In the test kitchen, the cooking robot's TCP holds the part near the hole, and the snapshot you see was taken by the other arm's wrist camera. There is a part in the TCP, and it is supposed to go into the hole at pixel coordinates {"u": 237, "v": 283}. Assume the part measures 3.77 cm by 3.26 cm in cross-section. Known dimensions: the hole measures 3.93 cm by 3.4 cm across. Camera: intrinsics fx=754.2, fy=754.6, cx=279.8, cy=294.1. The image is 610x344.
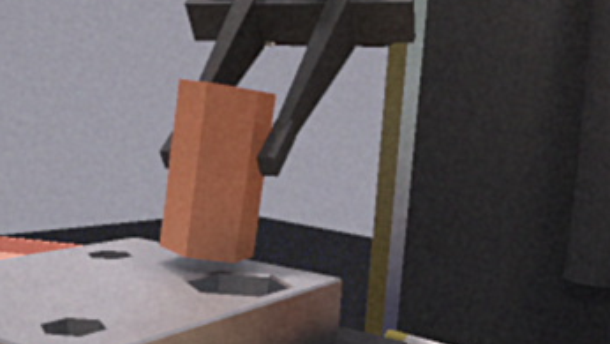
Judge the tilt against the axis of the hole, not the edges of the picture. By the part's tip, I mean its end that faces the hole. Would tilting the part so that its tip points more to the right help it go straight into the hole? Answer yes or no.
yes

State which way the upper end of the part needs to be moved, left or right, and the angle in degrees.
Left, 5.8 degrees

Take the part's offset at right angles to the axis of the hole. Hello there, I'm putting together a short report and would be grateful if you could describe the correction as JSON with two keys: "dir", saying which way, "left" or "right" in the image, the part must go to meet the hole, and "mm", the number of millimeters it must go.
{"dir": "right", "mm": 12.3}

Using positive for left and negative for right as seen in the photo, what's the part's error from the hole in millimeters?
+12.3 mm

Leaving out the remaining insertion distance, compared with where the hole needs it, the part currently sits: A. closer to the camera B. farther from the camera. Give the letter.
B
